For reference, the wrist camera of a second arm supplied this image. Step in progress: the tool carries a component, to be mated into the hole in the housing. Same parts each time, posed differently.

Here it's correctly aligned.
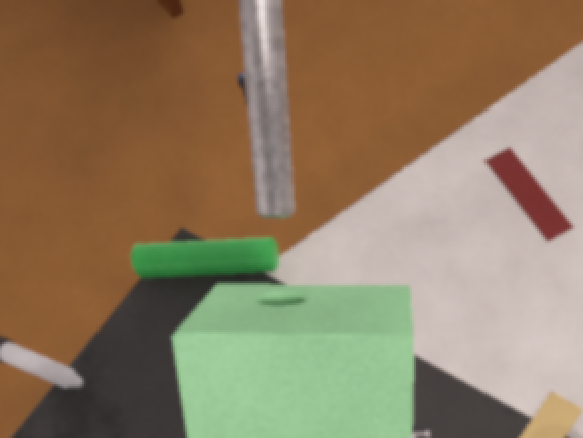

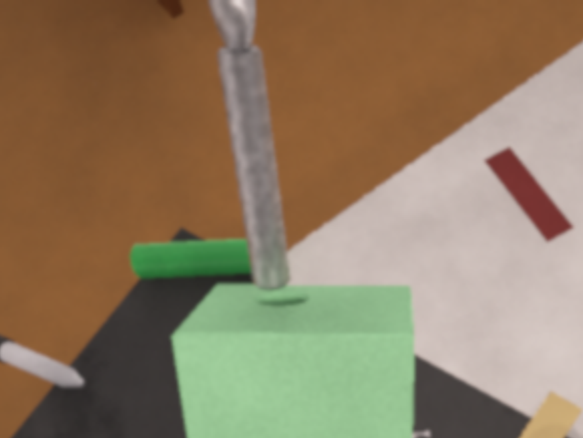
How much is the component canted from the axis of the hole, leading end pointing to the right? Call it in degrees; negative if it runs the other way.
4
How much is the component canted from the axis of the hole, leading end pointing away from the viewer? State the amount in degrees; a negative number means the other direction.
6
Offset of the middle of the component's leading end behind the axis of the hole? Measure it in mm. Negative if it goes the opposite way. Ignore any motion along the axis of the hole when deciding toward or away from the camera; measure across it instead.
-1.8

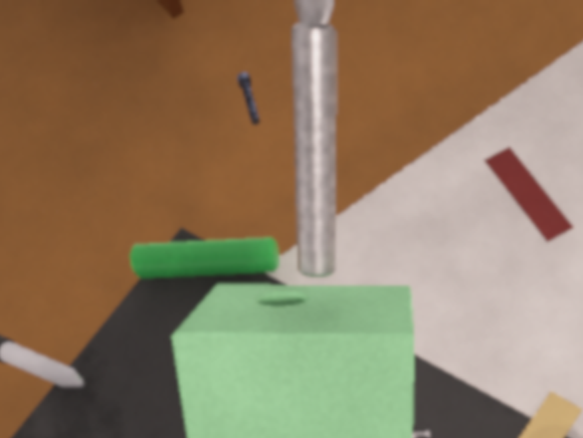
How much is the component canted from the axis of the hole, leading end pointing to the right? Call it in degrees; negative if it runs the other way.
-2
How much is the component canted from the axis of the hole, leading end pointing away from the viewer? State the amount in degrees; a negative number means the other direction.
1
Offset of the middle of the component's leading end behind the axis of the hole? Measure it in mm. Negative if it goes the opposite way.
-4.6
